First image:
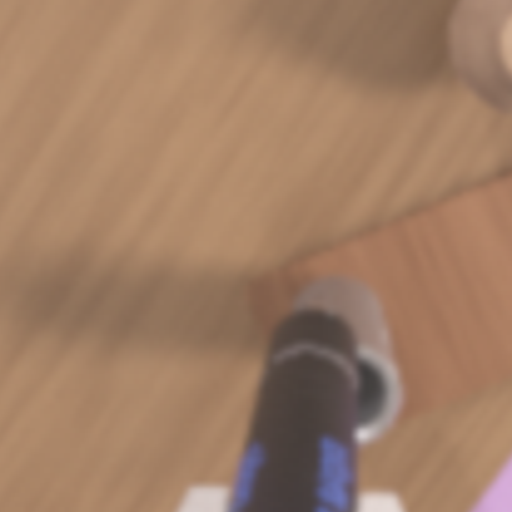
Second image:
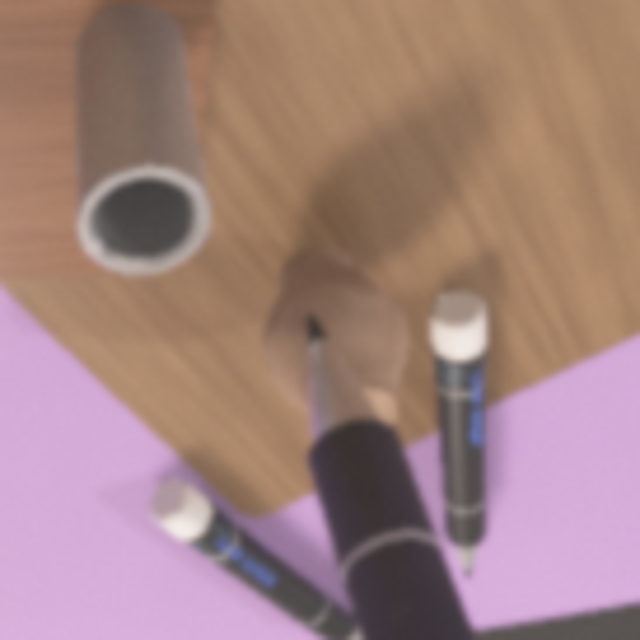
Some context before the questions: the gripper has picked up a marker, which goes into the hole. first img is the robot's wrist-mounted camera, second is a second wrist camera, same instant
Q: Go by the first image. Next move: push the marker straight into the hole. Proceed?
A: No. Tilt the marker's back end 2 deg to the right, pivoting on its leading end. Shift the marker 3.3 mm to the right and 25.3 mm further from the camera. Then push it straight in.
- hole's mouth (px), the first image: (344, 397)
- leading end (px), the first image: (319, 300)
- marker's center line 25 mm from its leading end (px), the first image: (314, 342)
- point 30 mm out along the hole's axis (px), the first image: (350, 455)
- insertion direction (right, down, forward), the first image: [-0.07, -0.09, 0.99]
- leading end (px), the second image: (311, 317)
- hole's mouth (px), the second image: (144, 223)
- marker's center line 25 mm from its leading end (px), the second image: (347, 432)
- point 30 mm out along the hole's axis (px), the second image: (161, 356)
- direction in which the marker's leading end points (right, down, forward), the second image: [-0.37, -0.72, 0.60]
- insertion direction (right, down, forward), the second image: [-0.34, -0.74, 0.58]
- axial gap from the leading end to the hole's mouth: 18.3 mm
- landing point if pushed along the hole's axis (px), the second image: (291, 242)
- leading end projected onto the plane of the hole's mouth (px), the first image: (318, 275)
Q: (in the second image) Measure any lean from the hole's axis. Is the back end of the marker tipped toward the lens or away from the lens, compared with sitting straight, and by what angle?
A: Toward the lens, 2°
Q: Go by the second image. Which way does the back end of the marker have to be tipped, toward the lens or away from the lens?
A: Away from the lens
